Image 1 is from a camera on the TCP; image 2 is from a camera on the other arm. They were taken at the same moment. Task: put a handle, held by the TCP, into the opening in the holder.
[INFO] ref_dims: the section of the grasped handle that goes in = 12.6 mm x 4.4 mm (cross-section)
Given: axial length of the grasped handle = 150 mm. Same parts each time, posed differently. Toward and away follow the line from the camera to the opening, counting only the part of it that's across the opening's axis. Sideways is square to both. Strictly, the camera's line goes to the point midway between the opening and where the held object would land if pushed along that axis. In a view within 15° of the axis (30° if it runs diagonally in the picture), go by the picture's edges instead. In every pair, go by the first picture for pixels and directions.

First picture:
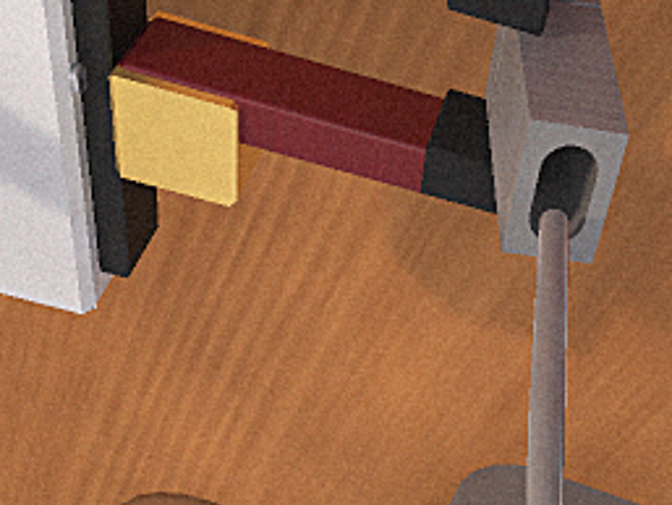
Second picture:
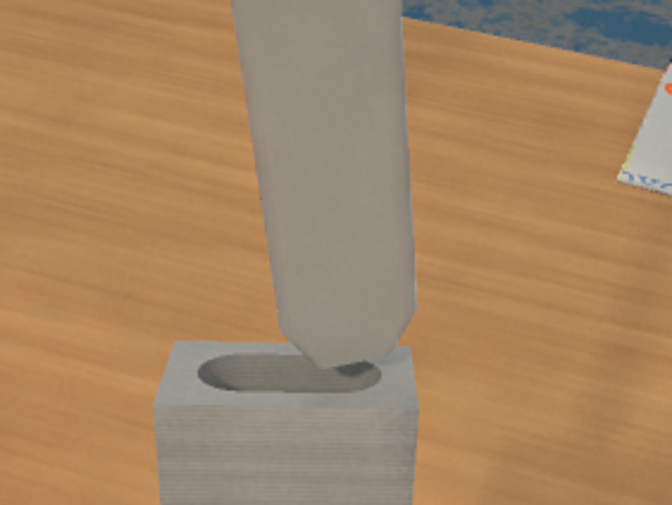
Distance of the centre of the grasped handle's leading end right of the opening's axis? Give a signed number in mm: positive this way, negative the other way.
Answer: -2
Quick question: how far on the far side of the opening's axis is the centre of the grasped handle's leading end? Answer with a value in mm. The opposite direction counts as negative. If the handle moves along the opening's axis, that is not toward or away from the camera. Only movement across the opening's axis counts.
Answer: 5
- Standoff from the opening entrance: 2 mm

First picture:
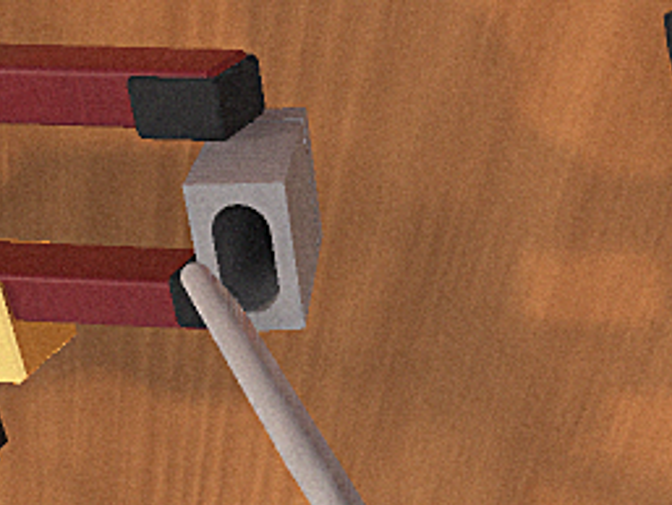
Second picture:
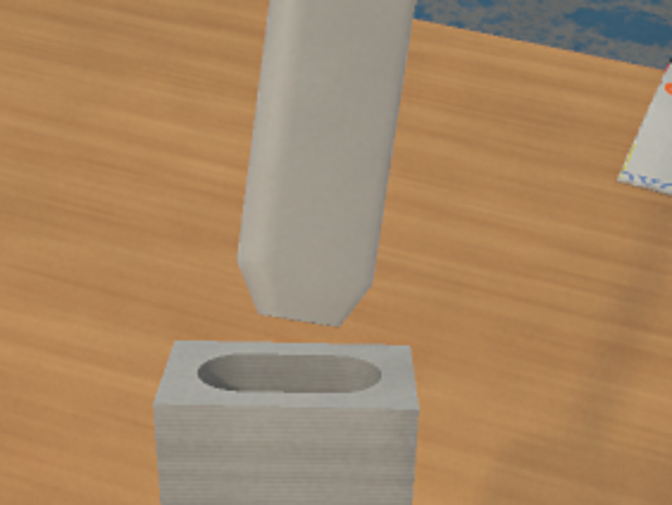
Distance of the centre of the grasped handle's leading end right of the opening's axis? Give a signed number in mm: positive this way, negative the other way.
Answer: -4
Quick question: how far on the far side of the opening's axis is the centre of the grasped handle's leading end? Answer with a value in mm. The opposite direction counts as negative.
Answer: 3
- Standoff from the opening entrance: 7 mm
